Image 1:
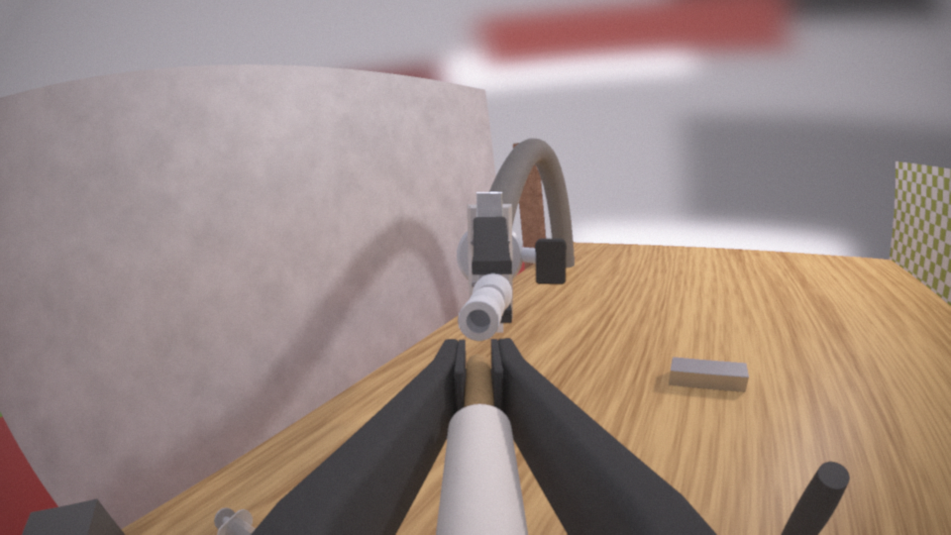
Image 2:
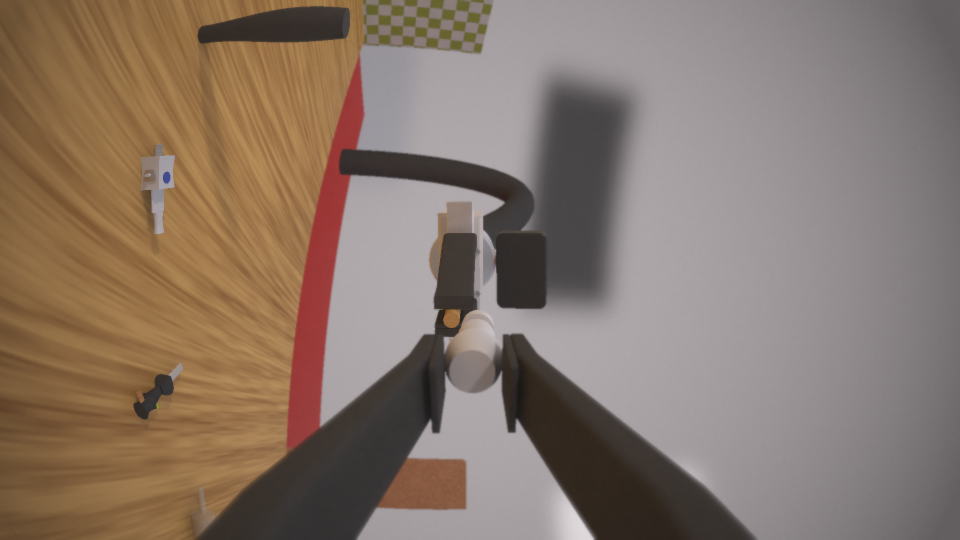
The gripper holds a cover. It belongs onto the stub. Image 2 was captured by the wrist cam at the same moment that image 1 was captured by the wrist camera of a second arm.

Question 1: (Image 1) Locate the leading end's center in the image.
[478, 321]
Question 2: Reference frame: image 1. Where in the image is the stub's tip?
[478, 364]
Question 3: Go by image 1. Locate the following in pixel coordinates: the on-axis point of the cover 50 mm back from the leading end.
[491, 296]
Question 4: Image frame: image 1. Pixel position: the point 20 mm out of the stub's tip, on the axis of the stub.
[477, 345]
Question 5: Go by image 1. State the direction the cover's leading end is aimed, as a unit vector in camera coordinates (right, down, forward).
[-0.14, 0.13, -0.98]
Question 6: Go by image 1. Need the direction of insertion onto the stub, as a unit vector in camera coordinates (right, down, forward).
[-0.01, 0.16, -0.99]
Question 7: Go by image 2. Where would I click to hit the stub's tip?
[451, 320]
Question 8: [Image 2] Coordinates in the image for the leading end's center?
[477, 325]
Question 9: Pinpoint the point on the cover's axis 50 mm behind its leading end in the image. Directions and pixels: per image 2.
[474, 354]
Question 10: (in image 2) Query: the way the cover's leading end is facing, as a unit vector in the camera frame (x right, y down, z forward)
[0.03, -0.08, 1.00]
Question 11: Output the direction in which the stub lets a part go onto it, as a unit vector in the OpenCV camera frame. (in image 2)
[-0.01, -0.21, 0.98]
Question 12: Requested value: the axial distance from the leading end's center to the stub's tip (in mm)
8 mm
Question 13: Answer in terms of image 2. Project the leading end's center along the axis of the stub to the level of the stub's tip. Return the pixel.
[477, 319]
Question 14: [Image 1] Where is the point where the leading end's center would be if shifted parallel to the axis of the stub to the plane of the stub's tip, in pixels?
[478, 328]
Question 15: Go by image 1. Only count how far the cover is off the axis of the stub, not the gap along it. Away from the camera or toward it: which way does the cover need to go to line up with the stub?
away
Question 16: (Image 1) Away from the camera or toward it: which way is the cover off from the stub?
toward
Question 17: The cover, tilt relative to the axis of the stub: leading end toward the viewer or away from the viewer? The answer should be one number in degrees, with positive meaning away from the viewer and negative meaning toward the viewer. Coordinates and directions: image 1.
-2
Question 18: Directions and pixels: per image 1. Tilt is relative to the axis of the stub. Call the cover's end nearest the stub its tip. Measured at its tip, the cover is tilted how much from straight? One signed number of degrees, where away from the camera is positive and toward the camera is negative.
-2°
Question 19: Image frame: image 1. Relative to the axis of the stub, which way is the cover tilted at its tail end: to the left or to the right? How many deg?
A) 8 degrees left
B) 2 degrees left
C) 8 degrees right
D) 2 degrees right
C
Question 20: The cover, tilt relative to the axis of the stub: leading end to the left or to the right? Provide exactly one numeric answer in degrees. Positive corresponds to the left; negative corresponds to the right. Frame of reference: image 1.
8
